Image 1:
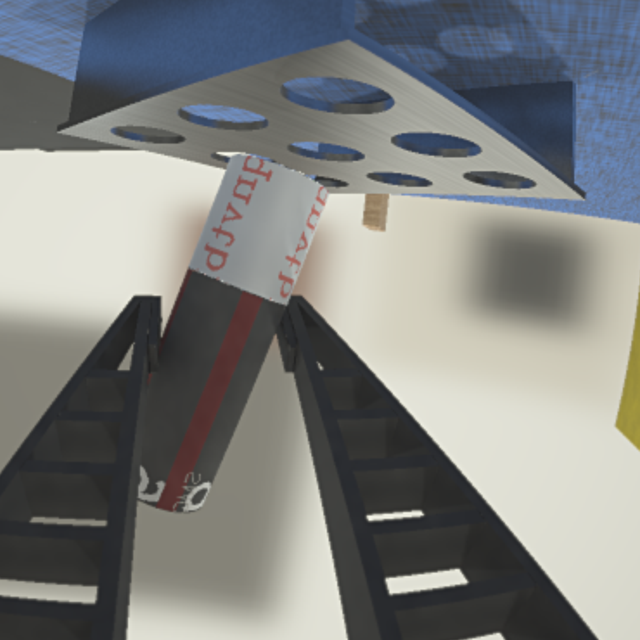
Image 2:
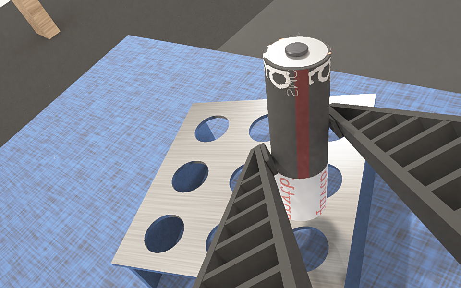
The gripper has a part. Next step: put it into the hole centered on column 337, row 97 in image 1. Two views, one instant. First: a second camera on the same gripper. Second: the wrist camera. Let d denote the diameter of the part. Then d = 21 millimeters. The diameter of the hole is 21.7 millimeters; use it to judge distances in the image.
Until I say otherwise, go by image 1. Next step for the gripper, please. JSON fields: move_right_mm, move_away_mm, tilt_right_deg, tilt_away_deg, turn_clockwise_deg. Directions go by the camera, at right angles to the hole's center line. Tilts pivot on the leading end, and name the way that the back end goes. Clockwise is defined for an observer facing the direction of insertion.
{"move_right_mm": 9.3, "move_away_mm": -9.8, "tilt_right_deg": 14, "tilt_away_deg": 2, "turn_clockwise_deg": 0}

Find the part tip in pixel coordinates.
(280, 174)

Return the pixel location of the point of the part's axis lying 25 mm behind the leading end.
(235, 290)

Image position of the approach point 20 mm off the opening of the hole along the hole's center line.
(326, 201)

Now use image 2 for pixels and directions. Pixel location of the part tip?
(300, 201)

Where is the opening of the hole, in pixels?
(302, 248)

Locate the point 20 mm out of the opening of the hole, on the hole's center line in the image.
(290, 222)

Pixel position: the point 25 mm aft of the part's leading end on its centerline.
(299, 157)

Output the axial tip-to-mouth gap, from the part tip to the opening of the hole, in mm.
14.4

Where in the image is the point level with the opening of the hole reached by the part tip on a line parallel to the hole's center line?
(308, 220)

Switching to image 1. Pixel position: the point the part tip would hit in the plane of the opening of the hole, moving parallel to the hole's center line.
(288, 106)
